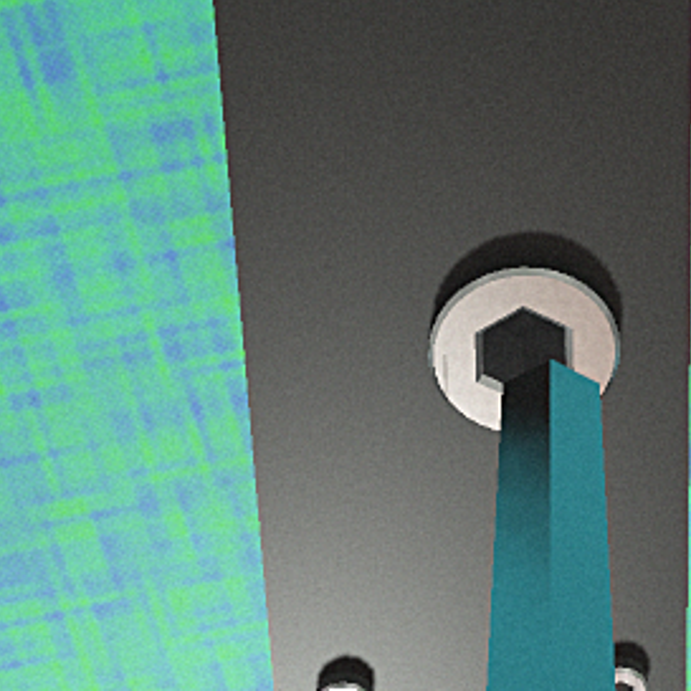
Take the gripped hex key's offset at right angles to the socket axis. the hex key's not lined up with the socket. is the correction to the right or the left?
to the left

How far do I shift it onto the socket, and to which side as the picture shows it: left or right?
1.5 mm to the left

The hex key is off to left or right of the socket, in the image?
Right

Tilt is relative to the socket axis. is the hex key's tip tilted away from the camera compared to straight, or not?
yes

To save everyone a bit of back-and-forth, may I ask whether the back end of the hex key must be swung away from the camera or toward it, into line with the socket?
Away

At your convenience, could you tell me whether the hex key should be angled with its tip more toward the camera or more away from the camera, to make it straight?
Toward

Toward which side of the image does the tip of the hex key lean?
Right

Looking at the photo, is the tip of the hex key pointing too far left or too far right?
It's pointing too far right.

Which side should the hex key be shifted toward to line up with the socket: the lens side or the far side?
the far side

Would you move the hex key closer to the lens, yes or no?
No
